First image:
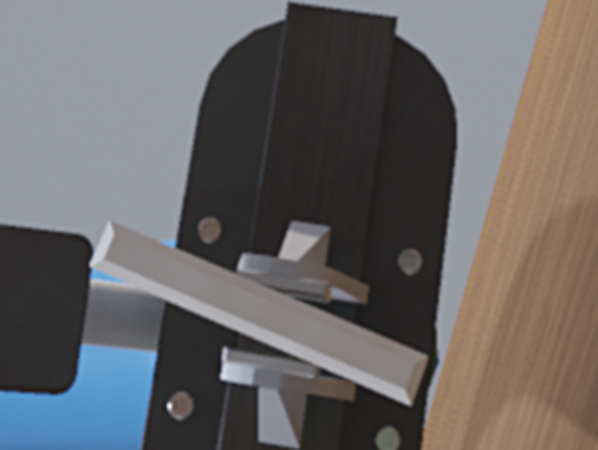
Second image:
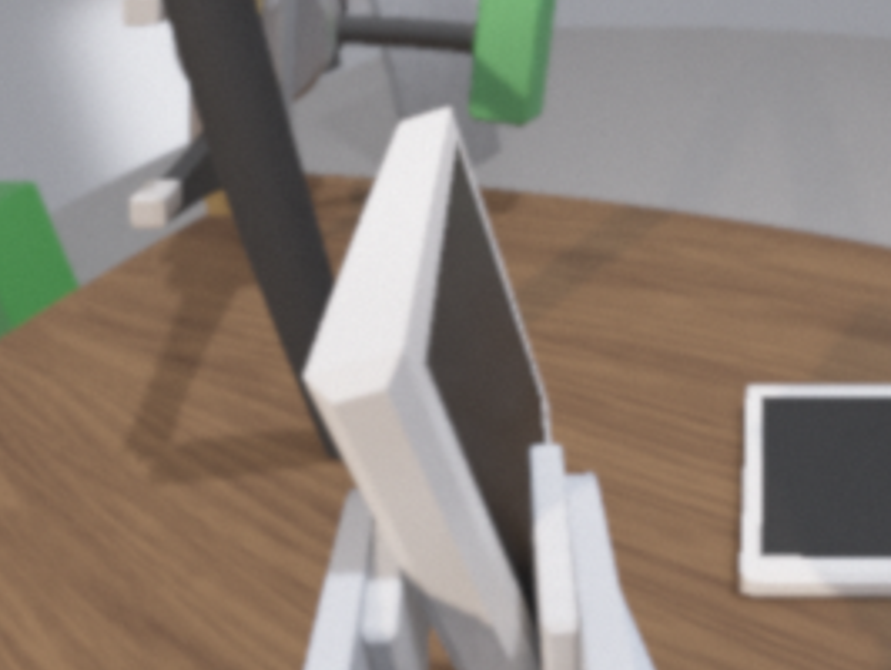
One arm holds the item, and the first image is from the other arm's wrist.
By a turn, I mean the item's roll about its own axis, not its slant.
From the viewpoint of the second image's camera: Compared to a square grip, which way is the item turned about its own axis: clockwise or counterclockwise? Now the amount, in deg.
13° counterclockwise

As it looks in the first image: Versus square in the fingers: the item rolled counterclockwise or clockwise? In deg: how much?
13° clockwise
